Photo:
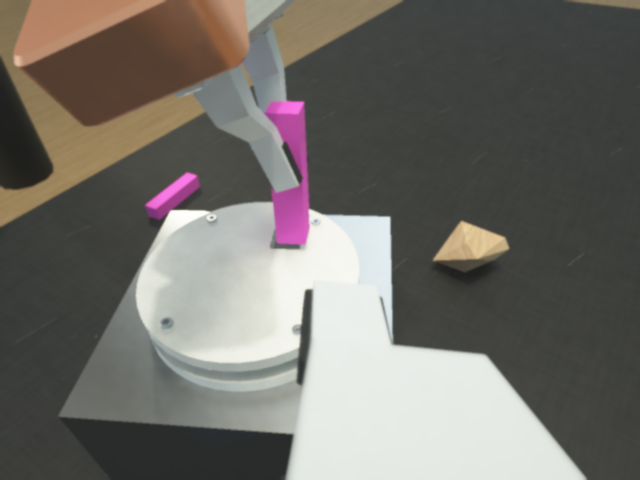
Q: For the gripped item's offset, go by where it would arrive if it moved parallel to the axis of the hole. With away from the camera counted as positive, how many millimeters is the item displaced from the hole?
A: -2.7 mm
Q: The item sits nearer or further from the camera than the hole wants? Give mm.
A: Nearer, 2.7 mm.
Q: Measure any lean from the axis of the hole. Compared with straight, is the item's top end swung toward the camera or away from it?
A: The top end is swung away from the camera.
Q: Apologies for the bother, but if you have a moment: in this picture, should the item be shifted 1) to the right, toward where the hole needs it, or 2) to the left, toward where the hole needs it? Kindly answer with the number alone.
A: 2
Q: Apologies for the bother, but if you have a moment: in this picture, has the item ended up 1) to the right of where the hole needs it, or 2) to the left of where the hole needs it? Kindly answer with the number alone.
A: 1
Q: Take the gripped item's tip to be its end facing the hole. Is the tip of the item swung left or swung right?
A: It's swung left.
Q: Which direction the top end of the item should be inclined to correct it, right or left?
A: It should be inclined to the left.
